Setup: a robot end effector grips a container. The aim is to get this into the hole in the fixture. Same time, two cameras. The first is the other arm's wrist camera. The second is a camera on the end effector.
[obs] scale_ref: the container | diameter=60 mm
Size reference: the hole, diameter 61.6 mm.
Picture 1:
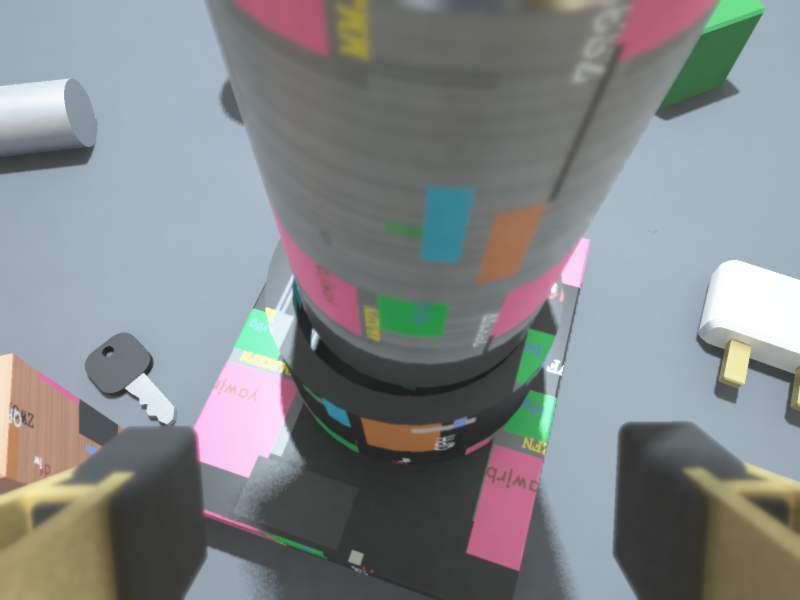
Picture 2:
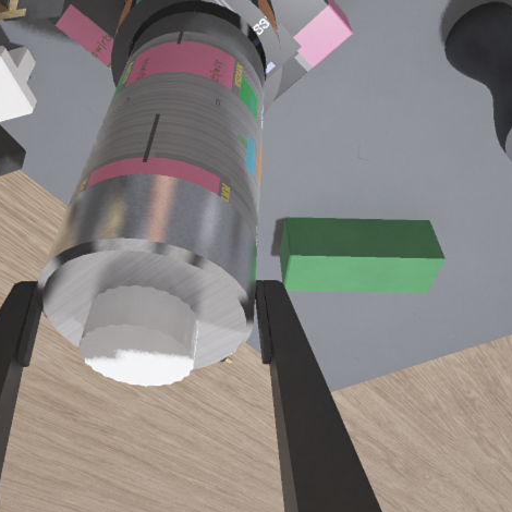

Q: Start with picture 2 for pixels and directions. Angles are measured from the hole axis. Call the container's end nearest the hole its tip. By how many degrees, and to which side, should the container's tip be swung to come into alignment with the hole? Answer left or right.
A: 5 degrees, left
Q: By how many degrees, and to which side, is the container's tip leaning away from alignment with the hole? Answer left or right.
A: 5 degrees, right
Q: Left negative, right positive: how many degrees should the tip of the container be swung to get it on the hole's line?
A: -5°
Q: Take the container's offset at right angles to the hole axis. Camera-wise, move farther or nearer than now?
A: Nearer
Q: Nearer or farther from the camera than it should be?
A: farther
